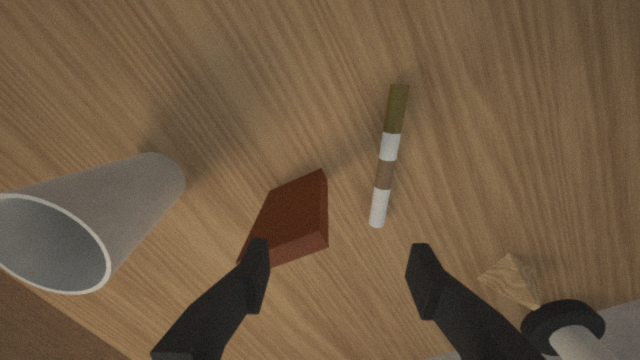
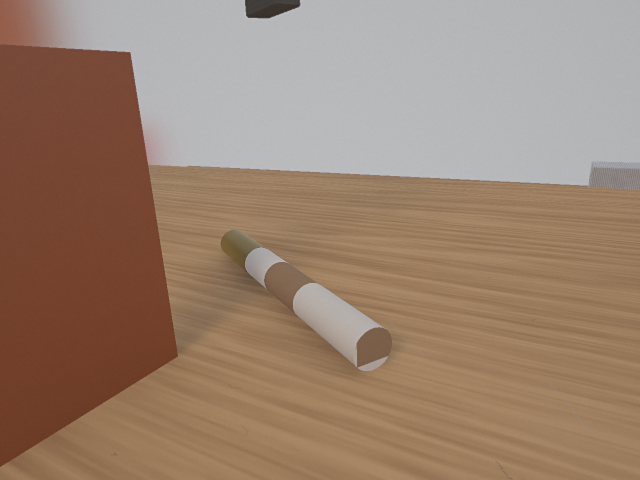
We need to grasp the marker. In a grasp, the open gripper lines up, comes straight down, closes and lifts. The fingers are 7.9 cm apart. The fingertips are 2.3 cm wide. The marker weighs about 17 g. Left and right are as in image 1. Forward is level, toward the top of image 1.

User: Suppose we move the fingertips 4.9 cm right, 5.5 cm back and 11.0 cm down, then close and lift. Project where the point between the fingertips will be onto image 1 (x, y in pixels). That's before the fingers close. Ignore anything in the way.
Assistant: (376, 225)

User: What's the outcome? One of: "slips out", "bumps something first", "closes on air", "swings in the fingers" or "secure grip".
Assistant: secure grip

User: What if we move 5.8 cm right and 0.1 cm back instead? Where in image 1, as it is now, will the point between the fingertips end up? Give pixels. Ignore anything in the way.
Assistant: (440, 261)

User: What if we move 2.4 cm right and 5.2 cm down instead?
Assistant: (366, 210)

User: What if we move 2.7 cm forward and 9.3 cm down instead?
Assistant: (334, 159)

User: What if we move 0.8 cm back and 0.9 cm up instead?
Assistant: (338, 280)

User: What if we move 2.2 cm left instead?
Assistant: (300, 257)

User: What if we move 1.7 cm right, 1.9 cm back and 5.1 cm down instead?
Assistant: (355, 231)

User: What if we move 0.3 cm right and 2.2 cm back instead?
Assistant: (341, 286)

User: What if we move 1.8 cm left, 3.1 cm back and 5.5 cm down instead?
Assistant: (312, 240)
